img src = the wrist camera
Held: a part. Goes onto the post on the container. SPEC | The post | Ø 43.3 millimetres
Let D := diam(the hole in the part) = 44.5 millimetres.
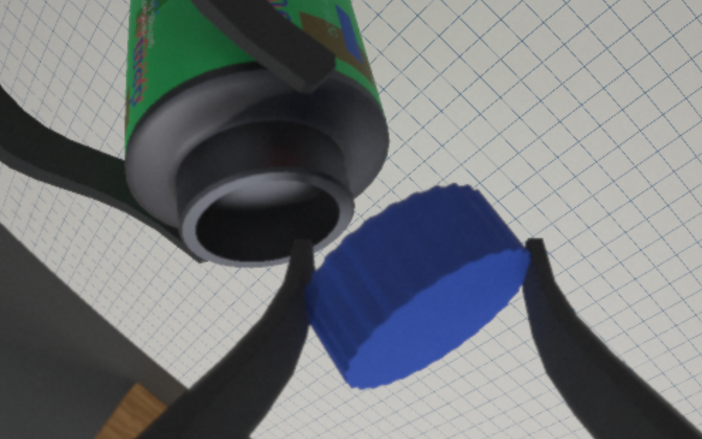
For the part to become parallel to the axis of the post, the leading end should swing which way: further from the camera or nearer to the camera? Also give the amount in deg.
0°
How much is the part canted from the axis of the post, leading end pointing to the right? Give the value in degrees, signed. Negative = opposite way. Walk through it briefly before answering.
Leading end at [396, 260]
10 mm back along its center line: [421, 294]
If it were straight, that would be at [407, 299]
The difference has a component of 14.4 px to the right
At about 4.57 px/mm, that's 14.4 / 4.57 = 3.2 mm
Its rear end leans asin(3.2 / 10) = 19° that way, so its leading end points to the left
Answer: -19
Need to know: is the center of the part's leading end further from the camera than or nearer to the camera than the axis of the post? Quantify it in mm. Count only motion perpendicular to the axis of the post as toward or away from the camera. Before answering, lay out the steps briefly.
Leading end at [396, 260], post at [268, 225]
Gap along the axis ≈ 18.5 mm
Pushed straight on, it lands at [378, 192]
Its miss has a component of 8.2 px nearer to the camera
Scale that way ≈ 2.25 px/mm
Offset = 8.2 / 2.25 = 3.6 mm
Answer: 3.6 mm nearer
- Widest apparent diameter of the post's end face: 171 px
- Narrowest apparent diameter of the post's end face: 92 px
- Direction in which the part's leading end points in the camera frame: [-0.54, -0.76, 0.37]
